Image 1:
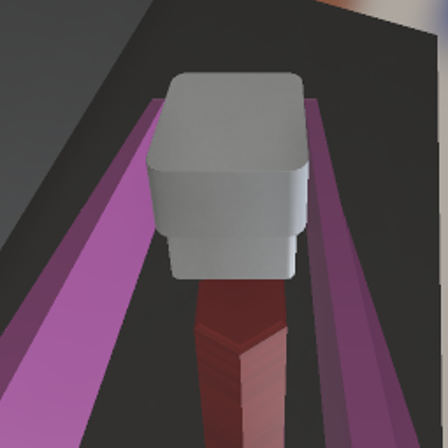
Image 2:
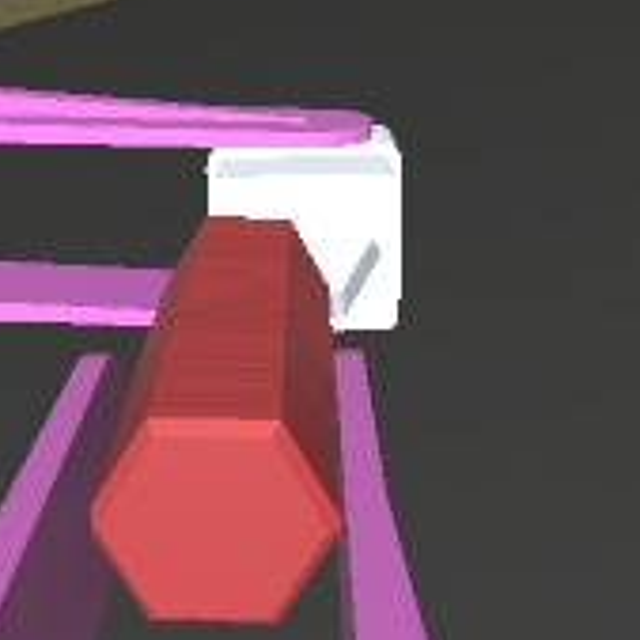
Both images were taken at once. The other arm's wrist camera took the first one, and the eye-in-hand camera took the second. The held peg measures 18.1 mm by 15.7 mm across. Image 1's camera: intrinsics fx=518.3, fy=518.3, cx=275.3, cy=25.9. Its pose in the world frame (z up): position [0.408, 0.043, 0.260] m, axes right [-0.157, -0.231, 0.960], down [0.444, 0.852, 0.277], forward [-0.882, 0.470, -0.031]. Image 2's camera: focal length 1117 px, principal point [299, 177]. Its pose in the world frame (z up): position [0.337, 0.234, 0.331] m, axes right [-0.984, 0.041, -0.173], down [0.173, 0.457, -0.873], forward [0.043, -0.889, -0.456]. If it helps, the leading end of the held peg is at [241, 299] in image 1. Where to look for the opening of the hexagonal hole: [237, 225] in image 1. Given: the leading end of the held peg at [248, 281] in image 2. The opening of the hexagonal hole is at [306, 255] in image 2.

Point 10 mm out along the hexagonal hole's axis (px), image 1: [239, 263]
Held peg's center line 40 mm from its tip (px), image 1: [245, 425]
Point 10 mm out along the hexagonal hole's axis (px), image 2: [306, 283]
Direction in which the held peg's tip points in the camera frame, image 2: [0.00, -0.25, 0.97]
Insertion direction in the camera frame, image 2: [0.00, -0.24, 0.97]
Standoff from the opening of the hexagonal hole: 11 mm
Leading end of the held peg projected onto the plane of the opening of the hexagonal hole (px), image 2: [252, 251]
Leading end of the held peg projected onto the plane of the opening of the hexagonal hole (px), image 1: [239, 255]
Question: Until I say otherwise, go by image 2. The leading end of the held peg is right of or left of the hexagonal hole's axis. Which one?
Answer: Left
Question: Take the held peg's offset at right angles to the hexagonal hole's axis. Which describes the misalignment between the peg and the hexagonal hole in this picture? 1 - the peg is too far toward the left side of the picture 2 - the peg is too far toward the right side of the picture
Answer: 1
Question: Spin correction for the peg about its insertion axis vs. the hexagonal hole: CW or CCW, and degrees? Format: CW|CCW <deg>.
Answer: CCW 2.3
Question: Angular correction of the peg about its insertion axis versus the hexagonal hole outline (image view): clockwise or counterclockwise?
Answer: counterclockwise
